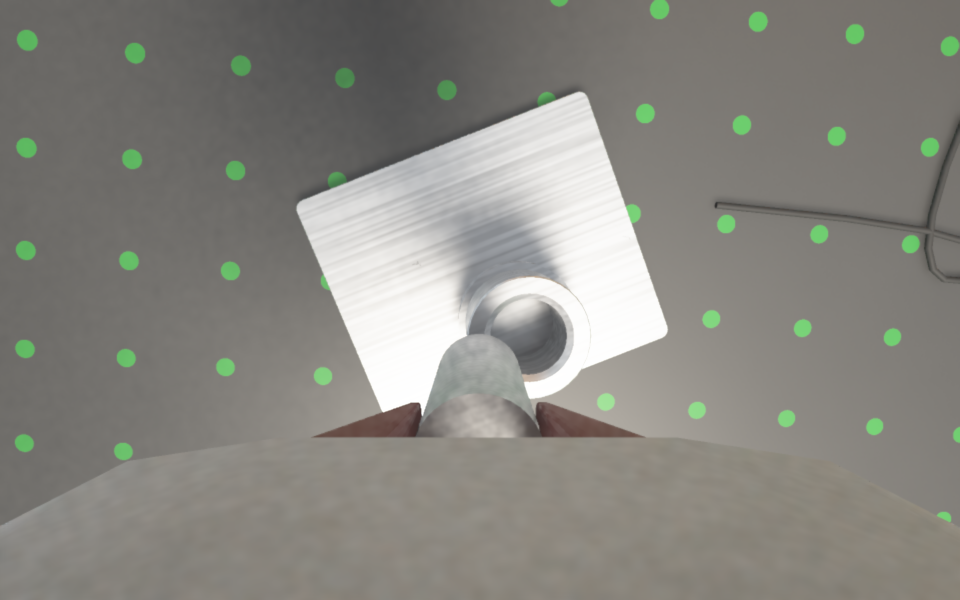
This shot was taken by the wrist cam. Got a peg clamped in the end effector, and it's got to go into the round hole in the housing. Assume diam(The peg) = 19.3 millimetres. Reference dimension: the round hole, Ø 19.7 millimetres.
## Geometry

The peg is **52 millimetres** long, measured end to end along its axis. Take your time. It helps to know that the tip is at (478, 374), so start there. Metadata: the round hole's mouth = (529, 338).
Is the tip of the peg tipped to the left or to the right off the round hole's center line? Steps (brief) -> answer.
Tip at (478, 374)
30 mm back along its center line: (478, 413)
If it were straight, that would be at (485, 416)
The difference has a component of 6.4 px to the left
At about 5.49 px/mm, that's 6.4 / 5.49 = 1.2 mm
Its tail end leans asin(1.2 / 30) = 2° that way, so its tip points to the right
So: Right
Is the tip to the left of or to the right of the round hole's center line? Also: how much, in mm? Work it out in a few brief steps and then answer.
Tip at (478, 374), round hole at (529, 338)
Gap along the axis ≈ 10.6 mm
Pushed straight in, it lands at (477, 364)
Its miss has a component of 52.3 px to the left
Scale that way ≈ 3.95 px/mm
Offset = 52.3 / 3.95 = 13.2 mm
So: Left, 13.2 mm
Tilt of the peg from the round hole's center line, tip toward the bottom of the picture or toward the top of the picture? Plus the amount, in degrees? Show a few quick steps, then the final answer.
Tip at (478, 374)
30 mm back along its center line: (478, 413)
If it were straight, that would be at (485, 416)
The difference has a component of 2.9 px toward the top of the picture
At about 5.31 px/mm, that's 2.9 / 5.31 = 0.5 mm
Its tail end leans asin(0.5 / 30) = 1° that way, so its tip points toward the bottom of the picture
So: Down, 1°
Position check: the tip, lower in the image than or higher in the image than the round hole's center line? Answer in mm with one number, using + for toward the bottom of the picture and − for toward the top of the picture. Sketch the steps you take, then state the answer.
Tip at (478, 374), round hole at (529, 338)
Gap along the axis ≈ 10.6 mm
Pushed straight in, it lands at (477, 364)
Its miss has a component of 25.2 px toward the bottom of the picture
Scale that way ≈ 3.89 px/mm
Offset = 25.2 / 3.89 = 6.5 mm
So: 6.5
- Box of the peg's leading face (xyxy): [437, 334, 519, 414]
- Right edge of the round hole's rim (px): (568, 338)
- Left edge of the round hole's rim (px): (490, 338)
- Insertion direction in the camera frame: [-0.04, -0.13, 0.99]
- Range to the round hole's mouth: 14.5 cm
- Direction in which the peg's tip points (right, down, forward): [0.00, -0.11, 0.99]
